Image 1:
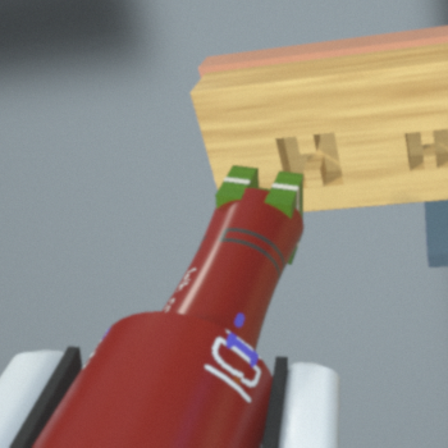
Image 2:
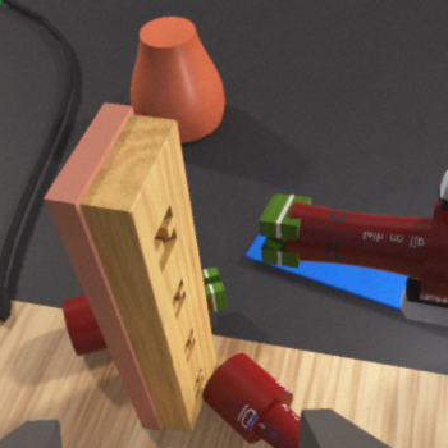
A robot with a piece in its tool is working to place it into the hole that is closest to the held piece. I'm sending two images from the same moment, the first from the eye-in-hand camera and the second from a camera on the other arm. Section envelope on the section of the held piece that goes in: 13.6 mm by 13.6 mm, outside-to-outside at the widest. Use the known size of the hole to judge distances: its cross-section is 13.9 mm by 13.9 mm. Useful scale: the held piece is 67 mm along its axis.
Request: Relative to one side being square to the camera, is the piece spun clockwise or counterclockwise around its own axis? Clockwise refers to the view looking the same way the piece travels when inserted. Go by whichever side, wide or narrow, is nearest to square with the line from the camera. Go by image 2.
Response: Counterclockwise
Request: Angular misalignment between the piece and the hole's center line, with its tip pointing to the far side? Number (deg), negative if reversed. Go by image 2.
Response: +6
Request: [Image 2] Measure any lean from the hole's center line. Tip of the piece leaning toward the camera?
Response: No
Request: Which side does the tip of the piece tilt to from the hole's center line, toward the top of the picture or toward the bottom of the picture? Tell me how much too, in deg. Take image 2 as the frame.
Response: Down, 1°
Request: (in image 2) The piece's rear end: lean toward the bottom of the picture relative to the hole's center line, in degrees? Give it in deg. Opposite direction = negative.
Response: -1
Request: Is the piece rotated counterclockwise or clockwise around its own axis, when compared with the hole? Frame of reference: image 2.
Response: Clockwise
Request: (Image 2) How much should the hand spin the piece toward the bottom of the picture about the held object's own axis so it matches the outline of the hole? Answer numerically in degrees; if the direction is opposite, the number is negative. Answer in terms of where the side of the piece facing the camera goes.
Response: +12
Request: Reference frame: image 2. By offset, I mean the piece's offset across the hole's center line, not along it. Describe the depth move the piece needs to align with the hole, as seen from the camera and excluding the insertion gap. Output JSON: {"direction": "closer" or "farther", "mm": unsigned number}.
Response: {"direction": "closer", "mm": 2.8}
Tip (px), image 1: (269, 197)
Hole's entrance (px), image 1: (310, 161)
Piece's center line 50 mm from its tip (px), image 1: (163, 427)
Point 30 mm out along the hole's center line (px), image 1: (289, 236)
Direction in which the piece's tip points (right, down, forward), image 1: [0.18, -0.51, 0.84]
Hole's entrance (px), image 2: (165, 239)
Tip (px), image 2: (267, 228)
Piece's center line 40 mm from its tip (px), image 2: (419, 248)
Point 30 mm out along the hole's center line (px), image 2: (271, 256)
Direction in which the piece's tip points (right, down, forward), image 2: [-0.94, -0.17, 0.29]
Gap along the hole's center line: 27.1 mm
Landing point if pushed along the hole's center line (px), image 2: (173, 213)
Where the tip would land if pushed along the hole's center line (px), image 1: (292, 134)
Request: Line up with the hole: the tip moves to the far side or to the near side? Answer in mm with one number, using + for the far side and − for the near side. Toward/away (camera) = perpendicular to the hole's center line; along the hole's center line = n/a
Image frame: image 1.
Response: +5.4
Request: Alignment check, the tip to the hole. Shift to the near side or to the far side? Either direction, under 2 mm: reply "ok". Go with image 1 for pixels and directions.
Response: Far side
